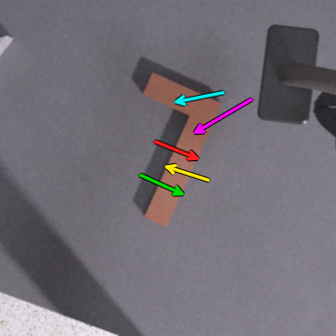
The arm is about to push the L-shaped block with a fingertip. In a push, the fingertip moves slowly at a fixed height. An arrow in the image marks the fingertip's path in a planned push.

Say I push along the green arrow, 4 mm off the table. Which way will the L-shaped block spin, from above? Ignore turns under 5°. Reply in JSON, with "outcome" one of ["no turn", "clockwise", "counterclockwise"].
{"outcome": "counterclockwise"}
